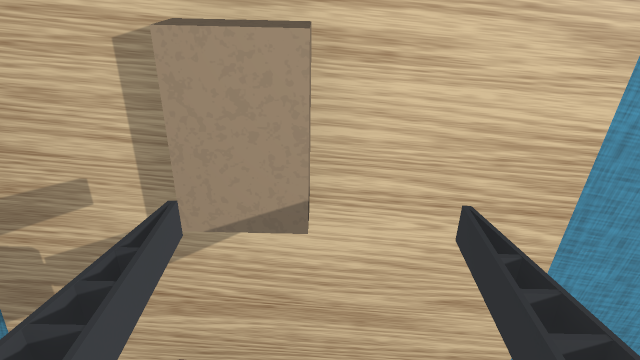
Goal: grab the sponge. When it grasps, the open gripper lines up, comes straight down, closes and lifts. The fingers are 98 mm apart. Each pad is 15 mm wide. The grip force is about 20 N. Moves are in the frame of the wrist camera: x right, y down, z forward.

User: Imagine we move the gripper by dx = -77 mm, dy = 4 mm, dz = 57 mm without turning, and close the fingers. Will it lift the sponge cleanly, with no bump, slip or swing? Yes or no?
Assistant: No
